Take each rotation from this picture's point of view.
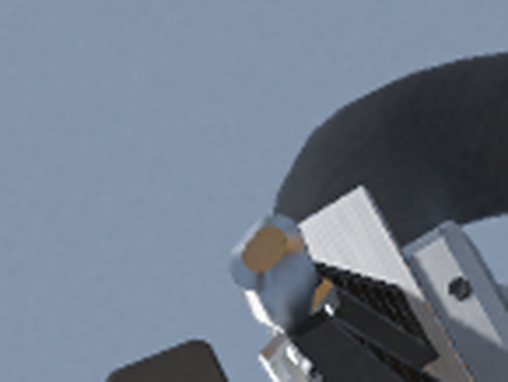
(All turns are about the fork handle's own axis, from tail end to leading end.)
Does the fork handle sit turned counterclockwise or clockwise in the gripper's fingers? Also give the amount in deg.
20.5° counterclockwise
